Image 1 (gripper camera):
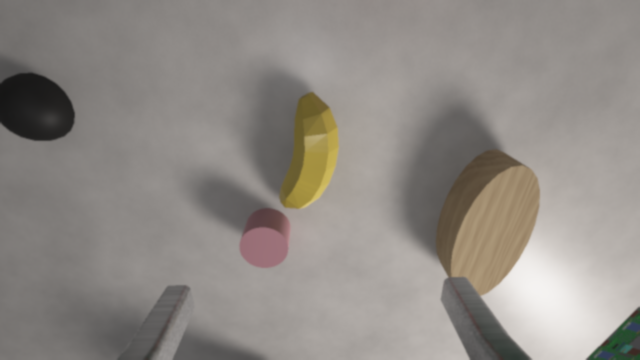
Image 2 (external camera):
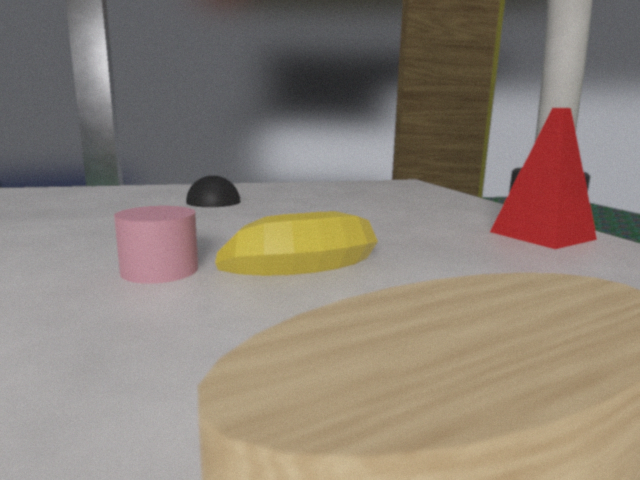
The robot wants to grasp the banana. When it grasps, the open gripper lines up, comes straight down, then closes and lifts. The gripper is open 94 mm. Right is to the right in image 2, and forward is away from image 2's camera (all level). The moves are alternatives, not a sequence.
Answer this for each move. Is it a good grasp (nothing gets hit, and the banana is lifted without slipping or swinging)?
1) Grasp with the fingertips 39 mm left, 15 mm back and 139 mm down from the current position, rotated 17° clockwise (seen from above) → No.
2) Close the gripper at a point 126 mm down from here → No.
